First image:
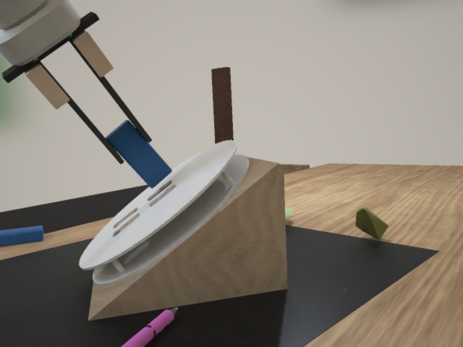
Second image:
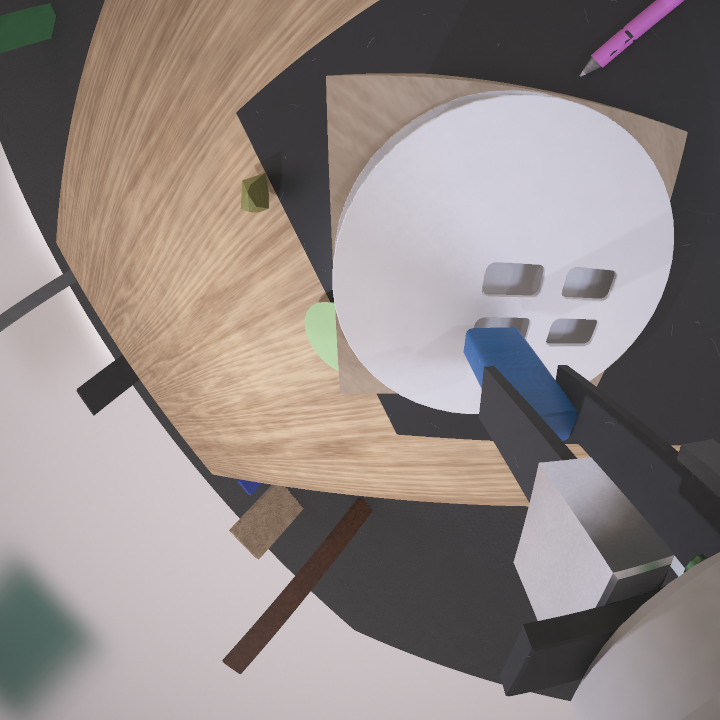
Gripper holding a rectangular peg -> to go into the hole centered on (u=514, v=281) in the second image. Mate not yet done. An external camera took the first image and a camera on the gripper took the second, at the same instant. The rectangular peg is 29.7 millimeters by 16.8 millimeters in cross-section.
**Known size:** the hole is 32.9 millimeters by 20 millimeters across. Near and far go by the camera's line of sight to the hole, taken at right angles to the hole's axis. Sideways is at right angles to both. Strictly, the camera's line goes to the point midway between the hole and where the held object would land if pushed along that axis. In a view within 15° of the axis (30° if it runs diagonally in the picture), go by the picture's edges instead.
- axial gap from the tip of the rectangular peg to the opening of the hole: 9.6 mm
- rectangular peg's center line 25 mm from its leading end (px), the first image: (145, 161)
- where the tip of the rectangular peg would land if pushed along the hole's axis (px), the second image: (486, 329)
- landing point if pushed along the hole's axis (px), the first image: (166, 185)
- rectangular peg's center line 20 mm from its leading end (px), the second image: (503, 361)
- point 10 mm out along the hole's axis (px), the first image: (156, 187)

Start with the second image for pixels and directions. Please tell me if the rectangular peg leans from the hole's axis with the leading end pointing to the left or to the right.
left
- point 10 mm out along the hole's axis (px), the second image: (520, 291)

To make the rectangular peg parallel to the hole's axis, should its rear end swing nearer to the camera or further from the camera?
further
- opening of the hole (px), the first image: (162, 195)
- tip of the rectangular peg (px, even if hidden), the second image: (490, 340)

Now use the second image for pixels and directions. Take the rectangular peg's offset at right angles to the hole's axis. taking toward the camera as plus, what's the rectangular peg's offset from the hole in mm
-20.7 mm

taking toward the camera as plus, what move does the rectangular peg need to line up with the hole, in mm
+20.7 mm
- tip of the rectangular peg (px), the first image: (161, 178)
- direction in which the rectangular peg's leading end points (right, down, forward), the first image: [0.58, 0.72, 0.39]

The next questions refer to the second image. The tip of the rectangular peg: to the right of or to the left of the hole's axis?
left
